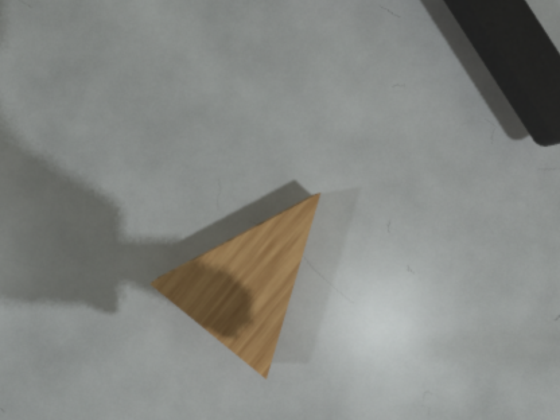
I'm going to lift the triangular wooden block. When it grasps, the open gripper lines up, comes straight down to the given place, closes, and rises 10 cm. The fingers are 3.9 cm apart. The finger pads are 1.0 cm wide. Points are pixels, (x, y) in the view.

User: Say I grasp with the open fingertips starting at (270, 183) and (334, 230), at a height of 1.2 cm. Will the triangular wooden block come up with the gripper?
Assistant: Yes.
